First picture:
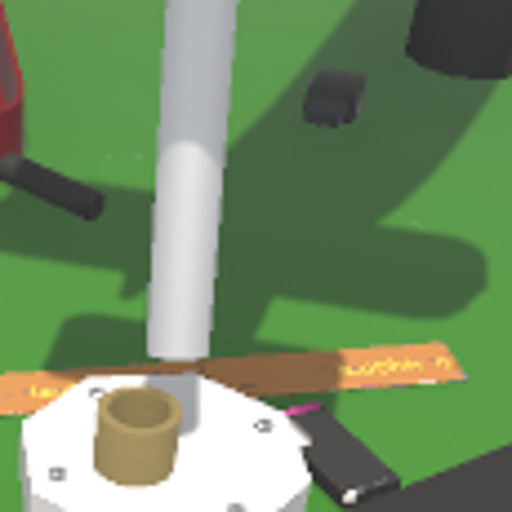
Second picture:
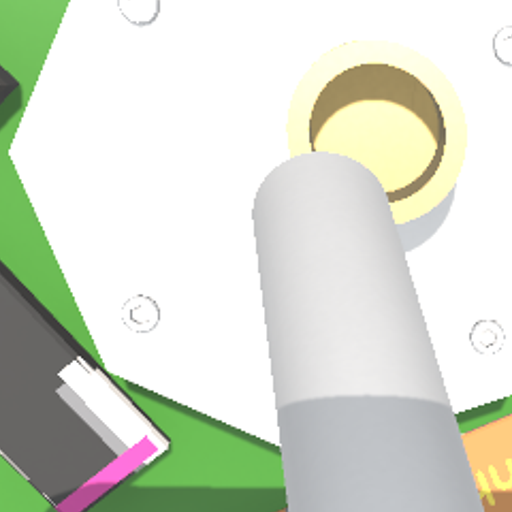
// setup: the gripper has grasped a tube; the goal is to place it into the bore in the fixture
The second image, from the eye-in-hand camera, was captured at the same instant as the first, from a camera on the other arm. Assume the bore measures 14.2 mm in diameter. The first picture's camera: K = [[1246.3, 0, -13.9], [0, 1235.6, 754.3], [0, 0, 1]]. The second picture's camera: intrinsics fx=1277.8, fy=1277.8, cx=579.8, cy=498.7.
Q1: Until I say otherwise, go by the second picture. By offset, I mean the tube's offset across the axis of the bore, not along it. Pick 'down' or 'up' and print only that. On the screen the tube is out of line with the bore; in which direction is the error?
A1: down

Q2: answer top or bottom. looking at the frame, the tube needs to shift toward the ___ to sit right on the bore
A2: top

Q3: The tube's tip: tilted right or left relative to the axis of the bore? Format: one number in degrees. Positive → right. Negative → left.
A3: -5

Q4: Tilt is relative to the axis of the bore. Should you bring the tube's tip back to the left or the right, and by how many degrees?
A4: The right, 5°

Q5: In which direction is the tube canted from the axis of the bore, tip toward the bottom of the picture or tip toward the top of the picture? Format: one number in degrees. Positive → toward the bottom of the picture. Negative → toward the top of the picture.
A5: -19

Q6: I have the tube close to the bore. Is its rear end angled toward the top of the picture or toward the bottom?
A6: Bottom

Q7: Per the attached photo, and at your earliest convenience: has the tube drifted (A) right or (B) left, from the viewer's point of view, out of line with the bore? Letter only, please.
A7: B

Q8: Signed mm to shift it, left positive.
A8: -6.1 mm

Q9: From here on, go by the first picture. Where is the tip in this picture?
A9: (177, 353)

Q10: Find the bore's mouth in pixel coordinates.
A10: (139, 409)

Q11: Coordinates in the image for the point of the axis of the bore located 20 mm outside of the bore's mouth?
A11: (149, 326)

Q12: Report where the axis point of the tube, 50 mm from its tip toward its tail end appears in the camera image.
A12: (195, 93)

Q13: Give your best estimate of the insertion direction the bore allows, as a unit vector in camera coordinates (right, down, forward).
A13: [-0.01, 0.65, 0.76]

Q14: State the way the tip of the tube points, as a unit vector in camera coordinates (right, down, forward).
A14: [0.01, 0.87, 0.50]

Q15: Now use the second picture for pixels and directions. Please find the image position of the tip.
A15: (321, 216)

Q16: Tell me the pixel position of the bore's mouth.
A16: (378, 134)

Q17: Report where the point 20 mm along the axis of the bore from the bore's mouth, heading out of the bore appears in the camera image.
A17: (384, 150)

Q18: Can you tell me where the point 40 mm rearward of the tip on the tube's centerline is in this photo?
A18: (374, 457)

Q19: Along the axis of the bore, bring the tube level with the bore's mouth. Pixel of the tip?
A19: (323, 202)

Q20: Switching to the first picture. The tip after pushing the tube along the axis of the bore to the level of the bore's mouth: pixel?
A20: (171, 395)
